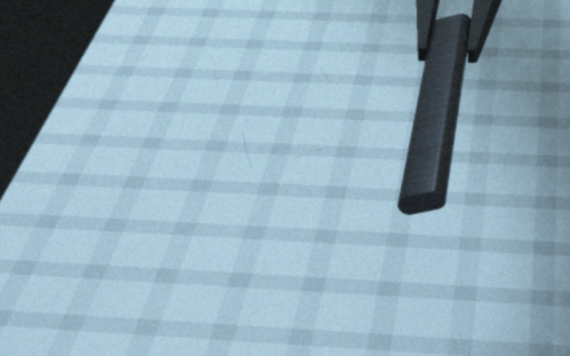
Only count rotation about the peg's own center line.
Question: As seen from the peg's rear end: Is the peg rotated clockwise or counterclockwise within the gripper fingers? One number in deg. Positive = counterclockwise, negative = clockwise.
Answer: -18
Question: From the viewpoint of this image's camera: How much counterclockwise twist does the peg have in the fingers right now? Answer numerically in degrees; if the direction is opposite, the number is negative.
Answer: 18
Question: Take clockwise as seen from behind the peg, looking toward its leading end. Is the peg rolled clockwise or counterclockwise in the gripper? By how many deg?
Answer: clockwise, 18 degrees
